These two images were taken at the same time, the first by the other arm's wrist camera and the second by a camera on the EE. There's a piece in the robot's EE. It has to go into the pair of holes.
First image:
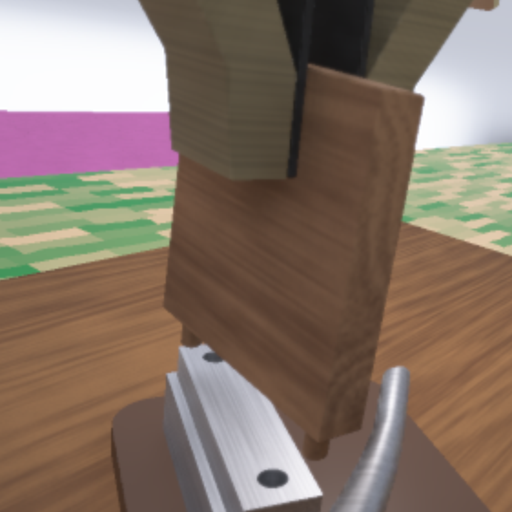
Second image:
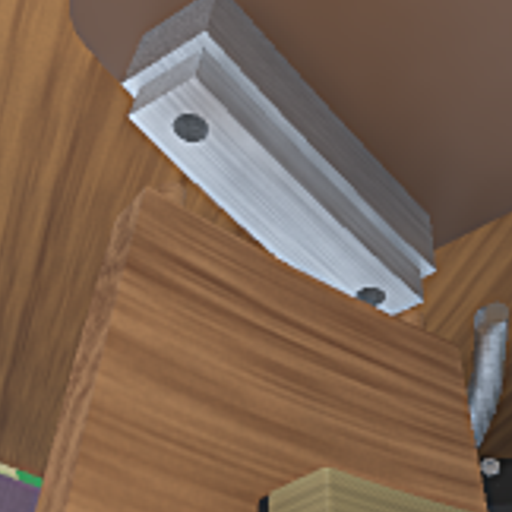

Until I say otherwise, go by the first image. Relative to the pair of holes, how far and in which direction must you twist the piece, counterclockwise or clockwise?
Twist it 15° clockwise.
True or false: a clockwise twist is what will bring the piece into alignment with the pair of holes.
True
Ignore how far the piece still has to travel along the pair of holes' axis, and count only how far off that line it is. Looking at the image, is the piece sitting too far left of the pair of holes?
No
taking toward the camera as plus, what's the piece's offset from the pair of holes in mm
+3.4 mm
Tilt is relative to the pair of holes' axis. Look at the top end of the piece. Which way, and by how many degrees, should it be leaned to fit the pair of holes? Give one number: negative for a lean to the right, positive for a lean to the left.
+2°
